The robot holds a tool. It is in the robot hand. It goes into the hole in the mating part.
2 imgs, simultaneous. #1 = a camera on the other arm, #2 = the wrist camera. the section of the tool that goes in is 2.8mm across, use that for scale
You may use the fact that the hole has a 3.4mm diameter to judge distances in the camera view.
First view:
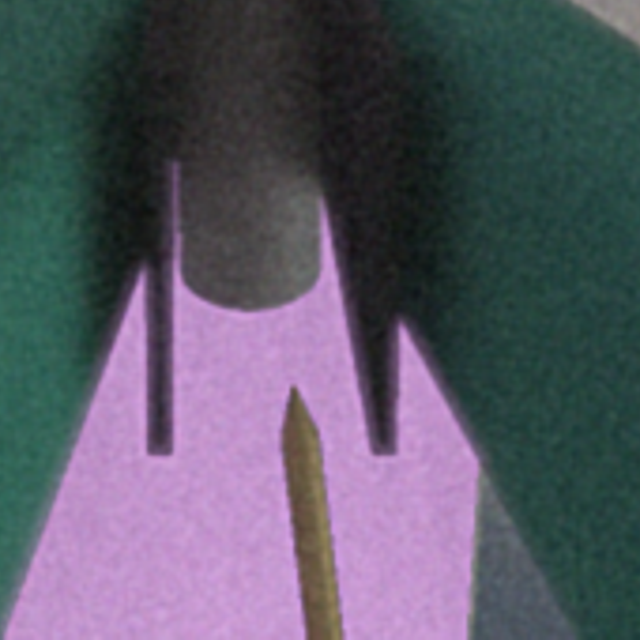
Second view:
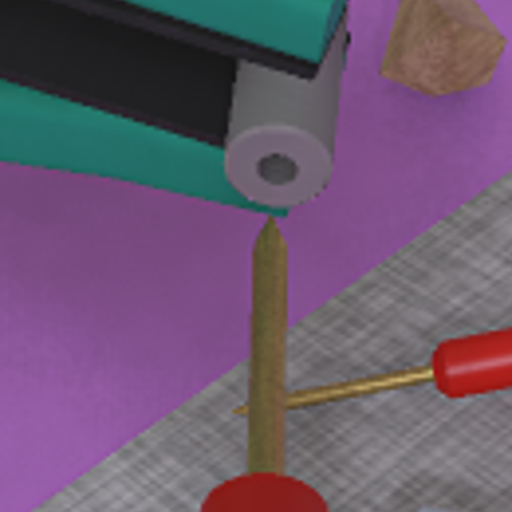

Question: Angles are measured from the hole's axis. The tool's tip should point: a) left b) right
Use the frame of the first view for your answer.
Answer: b
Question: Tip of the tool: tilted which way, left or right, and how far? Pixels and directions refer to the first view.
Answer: 5° to the left
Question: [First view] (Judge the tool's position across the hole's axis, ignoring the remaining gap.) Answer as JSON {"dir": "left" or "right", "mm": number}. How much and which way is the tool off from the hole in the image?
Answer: {"dir": "right", "mm": 2.8}
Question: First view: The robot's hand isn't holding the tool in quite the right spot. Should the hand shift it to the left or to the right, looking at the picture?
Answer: It should shift it to the left.
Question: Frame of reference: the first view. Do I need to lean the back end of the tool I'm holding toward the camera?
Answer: Yes.
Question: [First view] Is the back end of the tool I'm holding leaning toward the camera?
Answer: No.
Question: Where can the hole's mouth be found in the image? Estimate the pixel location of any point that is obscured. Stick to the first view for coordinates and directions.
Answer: (249, 272)
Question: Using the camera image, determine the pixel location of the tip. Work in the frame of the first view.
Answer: (293, 387)
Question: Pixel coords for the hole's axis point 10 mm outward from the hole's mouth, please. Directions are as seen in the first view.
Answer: (251, 399)
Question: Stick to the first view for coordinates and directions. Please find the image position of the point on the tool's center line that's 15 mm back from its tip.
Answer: (315, 557)
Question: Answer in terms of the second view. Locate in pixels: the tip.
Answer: (270, 217)
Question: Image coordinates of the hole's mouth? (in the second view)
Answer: (277, 169)
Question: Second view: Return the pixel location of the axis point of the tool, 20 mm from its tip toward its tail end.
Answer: (267, 383)
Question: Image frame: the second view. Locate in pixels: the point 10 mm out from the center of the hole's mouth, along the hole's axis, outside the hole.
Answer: (266, 251)
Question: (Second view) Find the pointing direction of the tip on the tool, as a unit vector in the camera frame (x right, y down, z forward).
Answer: [0.04, -0.74, 0.68]
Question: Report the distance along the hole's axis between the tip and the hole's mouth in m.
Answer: 0.0089 m
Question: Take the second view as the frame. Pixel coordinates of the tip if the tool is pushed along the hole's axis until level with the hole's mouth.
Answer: (280, 144)
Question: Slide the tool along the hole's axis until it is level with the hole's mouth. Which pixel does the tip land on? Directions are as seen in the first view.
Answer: (293, 273)
